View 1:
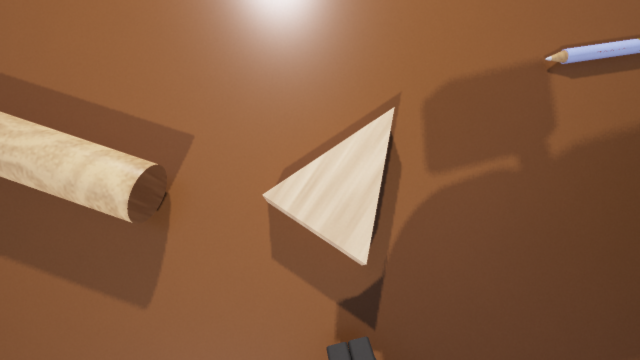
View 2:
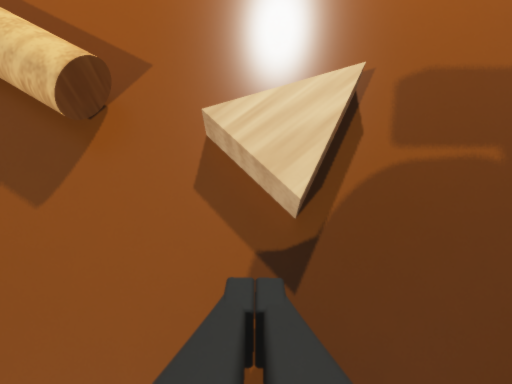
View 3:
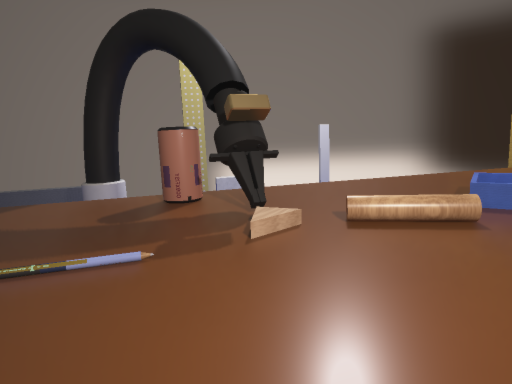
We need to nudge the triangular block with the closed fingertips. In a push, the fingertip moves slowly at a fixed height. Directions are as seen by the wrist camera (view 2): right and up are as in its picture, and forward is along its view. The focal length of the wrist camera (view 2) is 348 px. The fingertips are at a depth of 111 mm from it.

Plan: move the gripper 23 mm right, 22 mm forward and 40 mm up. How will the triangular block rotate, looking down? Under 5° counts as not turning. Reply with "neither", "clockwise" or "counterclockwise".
counterclockwise
